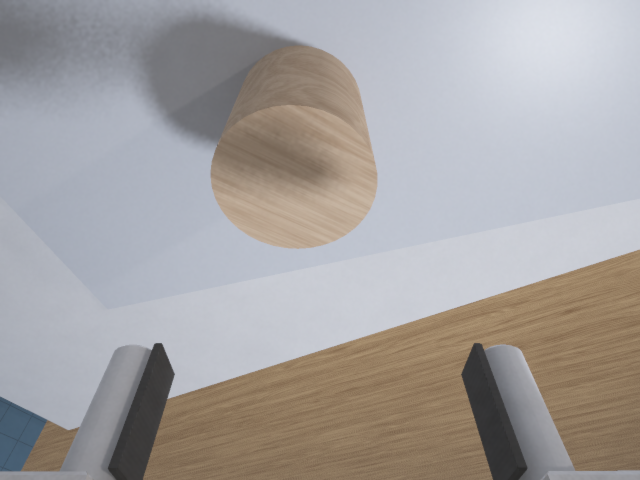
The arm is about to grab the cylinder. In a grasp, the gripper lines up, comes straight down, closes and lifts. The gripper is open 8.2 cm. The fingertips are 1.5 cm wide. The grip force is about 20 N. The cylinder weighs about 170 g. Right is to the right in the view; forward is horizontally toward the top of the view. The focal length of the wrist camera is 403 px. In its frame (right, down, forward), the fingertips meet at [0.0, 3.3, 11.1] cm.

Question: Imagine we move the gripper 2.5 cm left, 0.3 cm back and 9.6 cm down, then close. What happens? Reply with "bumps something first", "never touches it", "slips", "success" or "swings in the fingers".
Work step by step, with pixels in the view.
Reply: Open fingertips: [175, 181] and [352, 182]
Their height above the table: 5.7 cm
Way in: a finger hits the cylinder at [361, 194].
Answer: bumps something first

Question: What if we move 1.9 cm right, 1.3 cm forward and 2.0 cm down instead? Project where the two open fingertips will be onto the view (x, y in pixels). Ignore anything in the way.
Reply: [243, 274] and [523, 275]

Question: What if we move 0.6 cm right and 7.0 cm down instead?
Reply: [233, 210] and [433, 210]

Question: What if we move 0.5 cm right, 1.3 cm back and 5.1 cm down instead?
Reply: [227, 265] and [436, 265]
